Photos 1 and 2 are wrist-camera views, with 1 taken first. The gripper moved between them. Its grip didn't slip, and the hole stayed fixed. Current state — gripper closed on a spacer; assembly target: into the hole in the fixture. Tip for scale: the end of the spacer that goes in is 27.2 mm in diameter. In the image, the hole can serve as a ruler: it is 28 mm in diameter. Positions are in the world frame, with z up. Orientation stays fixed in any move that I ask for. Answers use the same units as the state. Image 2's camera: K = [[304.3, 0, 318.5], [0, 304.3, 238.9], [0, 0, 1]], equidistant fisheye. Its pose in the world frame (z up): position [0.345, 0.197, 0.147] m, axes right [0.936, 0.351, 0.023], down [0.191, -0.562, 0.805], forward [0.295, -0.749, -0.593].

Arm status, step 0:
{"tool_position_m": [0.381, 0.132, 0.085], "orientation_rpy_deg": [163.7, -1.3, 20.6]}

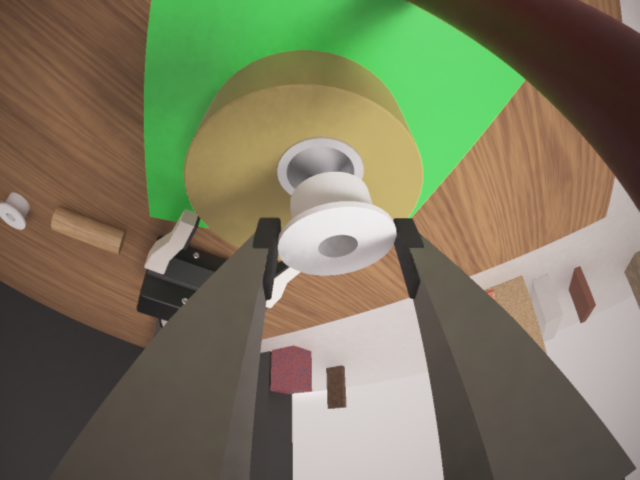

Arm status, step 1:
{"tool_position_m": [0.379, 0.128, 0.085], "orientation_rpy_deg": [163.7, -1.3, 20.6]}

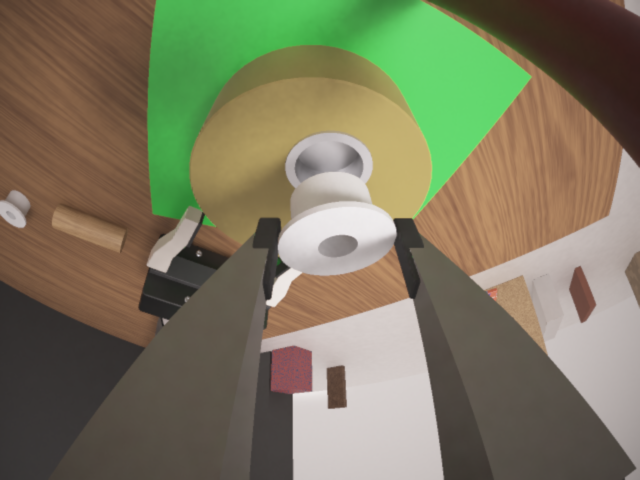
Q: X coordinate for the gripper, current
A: 0.379
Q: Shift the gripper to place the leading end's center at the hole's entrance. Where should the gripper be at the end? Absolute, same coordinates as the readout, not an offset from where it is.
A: [0.382, 0.124, 0.062]
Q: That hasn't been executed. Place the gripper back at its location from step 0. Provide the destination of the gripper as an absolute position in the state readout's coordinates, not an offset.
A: [0.381, 0.132, 0.085]
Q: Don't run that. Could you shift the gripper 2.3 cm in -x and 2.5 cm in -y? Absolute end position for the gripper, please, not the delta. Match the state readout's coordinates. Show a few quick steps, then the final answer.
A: Now at [0.379, 0.128, 0.085]
Move by [-0.023, -0.025, 0.000]
x: 0.379 - 0.023 = 0.356
y: 0.128 - 0.025 = 0.103
z: 0.085 + 0.000 = 0.085
Answer: [0.356, 0.103, 0.085]
